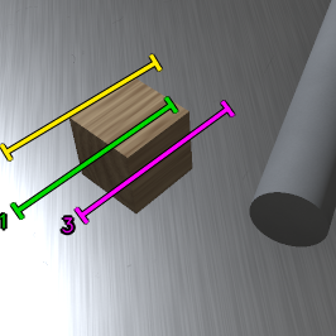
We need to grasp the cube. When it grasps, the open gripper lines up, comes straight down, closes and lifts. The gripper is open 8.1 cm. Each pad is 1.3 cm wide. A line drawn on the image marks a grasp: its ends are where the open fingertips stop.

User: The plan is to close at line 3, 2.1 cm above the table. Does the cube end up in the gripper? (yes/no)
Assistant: yes
